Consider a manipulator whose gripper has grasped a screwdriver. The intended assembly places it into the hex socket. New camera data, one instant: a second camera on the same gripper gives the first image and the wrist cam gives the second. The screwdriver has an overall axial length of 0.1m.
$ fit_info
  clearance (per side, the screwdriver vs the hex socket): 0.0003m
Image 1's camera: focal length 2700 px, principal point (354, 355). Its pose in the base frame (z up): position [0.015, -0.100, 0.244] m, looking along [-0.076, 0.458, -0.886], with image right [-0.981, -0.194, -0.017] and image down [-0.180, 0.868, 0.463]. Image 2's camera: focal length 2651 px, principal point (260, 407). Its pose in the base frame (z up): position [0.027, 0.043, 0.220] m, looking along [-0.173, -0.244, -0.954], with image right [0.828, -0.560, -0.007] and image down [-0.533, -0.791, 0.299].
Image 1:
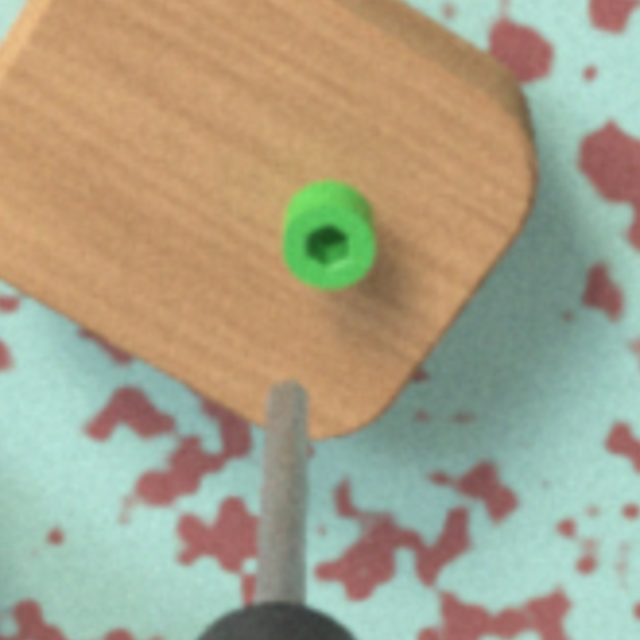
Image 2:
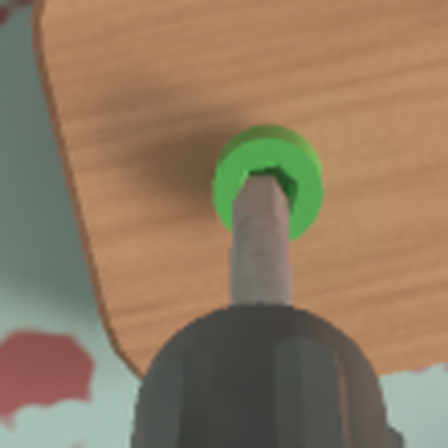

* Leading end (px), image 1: (287, 396)
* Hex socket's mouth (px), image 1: (328, 247)
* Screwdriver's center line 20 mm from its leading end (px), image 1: (283, 510)
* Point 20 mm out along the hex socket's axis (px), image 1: (322, 347)
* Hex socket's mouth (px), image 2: (268, 192)
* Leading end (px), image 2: (260, 200)
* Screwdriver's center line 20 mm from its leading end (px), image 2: (260, 285)
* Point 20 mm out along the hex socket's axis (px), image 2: (266, 256)
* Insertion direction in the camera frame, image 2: [0.01, -0.30, 0.95]
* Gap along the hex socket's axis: 22.3 mm
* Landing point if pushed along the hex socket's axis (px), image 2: (262, 134)
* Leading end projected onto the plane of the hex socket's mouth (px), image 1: (296, 281)
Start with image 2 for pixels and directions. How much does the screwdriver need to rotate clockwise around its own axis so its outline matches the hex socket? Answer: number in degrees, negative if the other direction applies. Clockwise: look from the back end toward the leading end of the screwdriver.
-12.5
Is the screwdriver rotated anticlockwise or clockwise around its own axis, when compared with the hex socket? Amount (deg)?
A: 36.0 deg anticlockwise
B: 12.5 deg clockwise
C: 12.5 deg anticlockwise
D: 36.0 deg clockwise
B
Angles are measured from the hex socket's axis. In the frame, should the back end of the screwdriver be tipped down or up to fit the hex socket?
up
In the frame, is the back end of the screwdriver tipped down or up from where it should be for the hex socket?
down
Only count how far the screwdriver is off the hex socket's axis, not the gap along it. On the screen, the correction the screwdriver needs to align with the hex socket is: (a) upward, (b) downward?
(b) downward
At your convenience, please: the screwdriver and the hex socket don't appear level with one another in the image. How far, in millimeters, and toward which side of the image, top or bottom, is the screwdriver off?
Toward the top, 4.6 mm
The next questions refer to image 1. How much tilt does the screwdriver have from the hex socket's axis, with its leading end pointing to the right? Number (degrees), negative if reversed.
-1.2
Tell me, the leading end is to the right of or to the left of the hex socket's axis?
Left
